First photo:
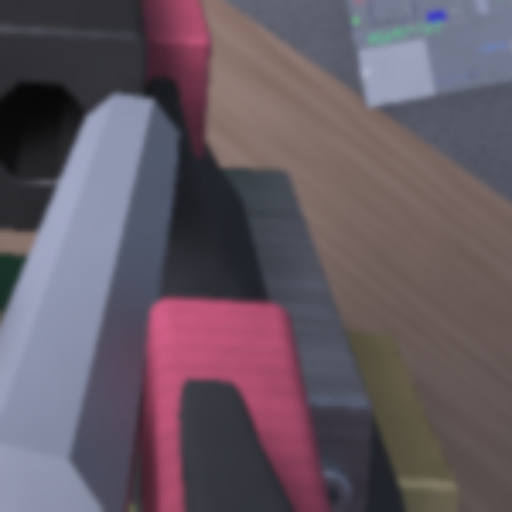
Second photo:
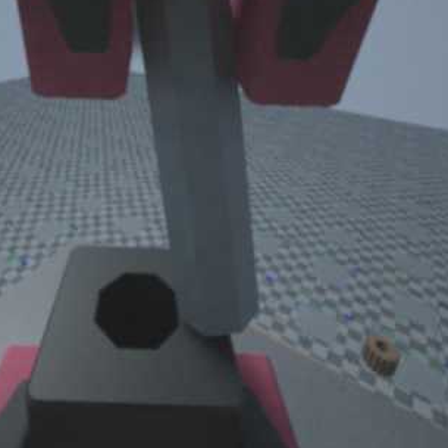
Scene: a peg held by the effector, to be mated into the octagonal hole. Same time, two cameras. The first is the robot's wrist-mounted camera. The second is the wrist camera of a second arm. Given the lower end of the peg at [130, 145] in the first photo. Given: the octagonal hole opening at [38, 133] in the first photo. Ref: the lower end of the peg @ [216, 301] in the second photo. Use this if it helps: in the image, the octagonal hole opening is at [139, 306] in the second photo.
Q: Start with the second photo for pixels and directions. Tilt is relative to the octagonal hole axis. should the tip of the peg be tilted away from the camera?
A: yes

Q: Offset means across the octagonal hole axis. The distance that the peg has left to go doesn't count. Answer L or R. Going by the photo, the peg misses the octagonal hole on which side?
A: R

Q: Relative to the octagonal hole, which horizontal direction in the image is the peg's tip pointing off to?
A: Right
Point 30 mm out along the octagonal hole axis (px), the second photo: [147, 56]
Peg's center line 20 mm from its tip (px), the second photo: [197, 140]
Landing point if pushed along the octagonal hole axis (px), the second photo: [215, 308]
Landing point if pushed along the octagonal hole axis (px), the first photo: [130, 137]

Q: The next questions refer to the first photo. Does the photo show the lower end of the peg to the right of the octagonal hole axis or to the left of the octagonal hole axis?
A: Right

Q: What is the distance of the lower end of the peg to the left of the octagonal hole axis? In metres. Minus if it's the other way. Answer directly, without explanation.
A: -0.009
